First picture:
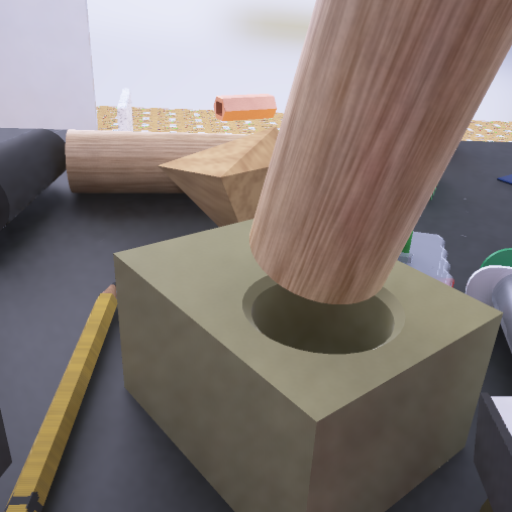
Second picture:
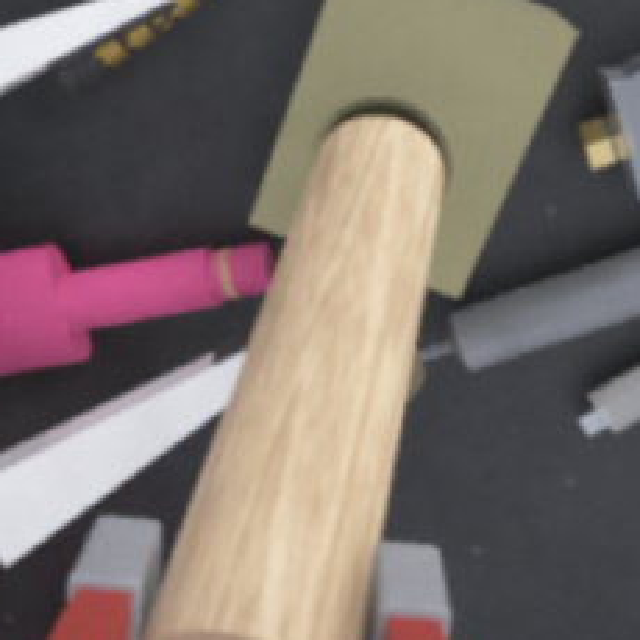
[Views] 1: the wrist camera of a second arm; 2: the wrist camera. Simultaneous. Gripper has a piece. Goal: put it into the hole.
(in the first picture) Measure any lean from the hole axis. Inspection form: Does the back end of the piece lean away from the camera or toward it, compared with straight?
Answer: The back end leans 14° toward the camera.

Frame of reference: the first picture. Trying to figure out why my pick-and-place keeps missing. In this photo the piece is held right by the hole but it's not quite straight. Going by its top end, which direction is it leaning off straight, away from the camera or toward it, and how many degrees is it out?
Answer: Toward the camera, 14°

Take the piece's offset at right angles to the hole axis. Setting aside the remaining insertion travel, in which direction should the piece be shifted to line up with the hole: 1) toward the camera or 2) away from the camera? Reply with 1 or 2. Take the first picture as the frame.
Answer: 1

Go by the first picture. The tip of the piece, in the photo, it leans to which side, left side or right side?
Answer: left

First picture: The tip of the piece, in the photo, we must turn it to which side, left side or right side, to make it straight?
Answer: right

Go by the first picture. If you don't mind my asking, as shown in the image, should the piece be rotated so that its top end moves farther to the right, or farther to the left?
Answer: Its top end should move 13° farther to the left.

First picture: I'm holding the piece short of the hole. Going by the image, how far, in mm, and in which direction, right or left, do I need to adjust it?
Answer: 2 mm, right

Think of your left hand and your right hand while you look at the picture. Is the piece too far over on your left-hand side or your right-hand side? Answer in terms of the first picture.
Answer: It's too far over on the left-hand side.

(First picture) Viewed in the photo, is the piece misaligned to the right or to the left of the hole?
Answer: Left
